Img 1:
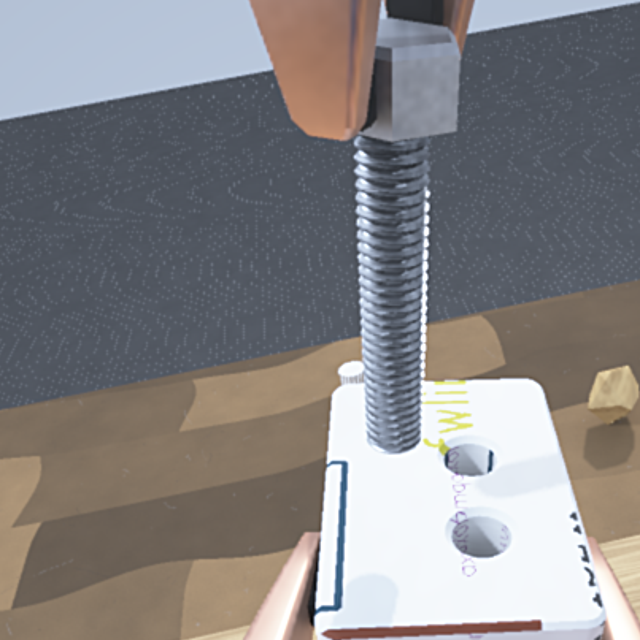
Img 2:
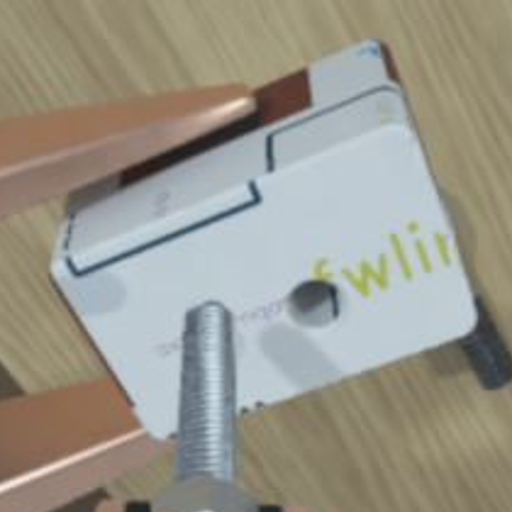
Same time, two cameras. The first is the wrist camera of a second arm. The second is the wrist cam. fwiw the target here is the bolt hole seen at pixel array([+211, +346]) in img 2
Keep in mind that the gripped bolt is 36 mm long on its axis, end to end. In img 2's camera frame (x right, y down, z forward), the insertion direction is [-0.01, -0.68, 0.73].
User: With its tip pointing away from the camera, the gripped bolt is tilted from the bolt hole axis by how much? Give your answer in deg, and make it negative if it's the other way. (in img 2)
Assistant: -2

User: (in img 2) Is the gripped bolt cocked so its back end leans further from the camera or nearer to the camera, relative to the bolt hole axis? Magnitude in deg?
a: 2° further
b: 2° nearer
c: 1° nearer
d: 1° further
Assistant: a

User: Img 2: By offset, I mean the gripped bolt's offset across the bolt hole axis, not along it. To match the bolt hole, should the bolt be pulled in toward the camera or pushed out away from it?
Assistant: Pushed out

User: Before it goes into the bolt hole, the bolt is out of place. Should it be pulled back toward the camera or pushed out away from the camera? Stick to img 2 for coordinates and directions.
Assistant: Pushed out

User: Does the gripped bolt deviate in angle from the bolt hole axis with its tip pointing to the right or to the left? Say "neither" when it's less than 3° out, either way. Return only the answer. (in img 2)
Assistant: neither
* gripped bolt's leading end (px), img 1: (393, 438)
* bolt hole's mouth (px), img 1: (482, 531)
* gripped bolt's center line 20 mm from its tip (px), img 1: (392, 252)
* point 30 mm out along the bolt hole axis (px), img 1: (499, 270)
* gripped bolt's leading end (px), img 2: (210, 320)
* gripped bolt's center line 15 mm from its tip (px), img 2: (207, 407)
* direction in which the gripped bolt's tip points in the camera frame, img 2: [-0.01, -0.71, 0.71]
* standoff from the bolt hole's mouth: 9.9 mm
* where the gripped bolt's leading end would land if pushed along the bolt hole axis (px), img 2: (211, 273)
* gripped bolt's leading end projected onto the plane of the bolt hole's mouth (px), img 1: (397, 507)

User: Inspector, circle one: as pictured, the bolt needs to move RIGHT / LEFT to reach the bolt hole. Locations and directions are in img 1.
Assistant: Right

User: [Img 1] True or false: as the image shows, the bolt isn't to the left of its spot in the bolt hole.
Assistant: False

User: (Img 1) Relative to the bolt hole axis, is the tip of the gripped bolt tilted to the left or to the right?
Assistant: left

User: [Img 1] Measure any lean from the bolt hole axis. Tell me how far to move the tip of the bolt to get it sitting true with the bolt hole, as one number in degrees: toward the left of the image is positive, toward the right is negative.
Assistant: -2°
